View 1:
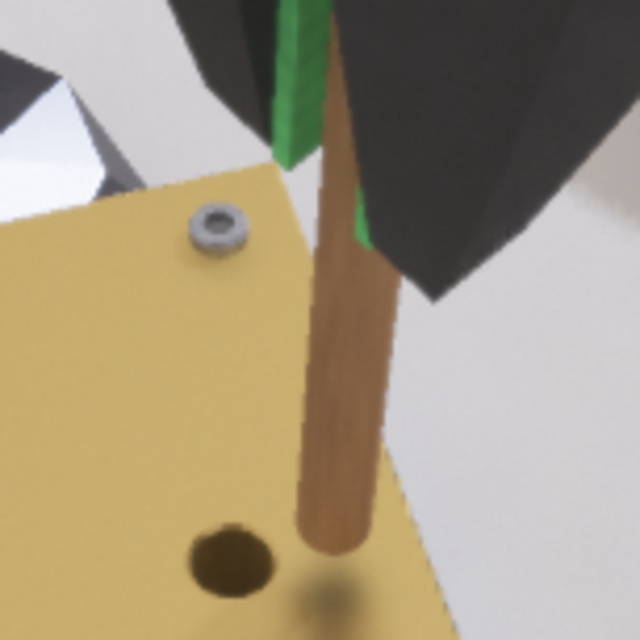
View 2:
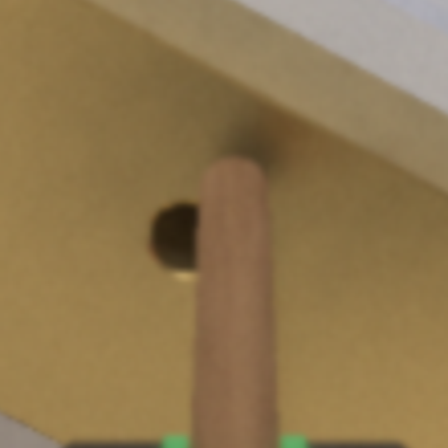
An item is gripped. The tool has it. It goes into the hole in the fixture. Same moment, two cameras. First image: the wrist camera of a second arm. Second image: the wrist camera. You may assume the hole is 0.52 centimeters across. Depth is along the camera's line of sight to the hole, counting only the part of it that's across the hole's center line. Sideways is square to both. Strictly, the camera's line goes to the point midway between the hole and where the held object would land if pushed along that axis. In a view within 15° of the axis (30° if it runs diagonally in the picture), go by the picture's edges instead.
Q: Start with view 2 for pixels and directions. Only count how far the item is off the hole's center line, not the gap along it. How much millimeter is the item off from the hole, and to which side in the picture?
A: 1.1 mm to the right

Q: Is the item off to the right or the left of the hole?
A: It's off to the right.

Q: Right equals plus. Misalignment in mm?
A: 1.1 mm

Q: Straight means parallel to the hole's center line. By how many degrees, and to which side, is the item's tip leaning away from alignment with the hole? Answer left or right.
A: 10.4 degrees, left

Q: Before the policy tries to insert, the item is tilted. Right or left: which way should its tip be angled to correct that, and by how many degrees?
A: Right, 10.4 degrees

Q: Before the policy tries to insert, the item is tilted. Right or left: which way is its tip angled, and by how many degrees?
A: Left, 10.4 degrees

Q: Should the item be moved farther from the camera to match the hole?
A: Yes

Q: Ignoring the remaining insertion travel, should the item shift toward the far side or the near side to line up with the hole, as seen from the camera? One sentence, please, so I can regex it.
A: It should shift toward the far side.

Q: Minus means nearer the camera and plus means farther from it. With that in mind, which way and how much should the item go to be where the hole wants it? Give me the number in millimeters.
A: +6.1 mm
